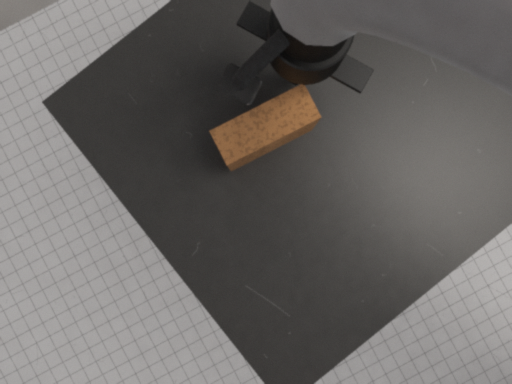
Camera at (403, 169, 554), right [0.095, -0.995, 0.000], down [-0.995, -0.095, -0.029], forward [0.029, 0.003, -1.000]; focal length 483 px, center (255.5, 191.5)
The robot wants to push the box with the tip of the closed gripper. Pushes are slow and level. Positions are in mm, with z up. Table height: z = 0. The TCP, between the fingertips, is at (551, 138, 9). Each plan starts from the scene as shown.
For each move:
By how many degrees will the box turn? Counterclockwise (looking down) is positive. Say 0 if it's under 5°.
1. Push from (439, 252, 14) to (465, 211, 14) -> 0
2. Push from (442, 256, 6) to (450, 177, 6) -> 33
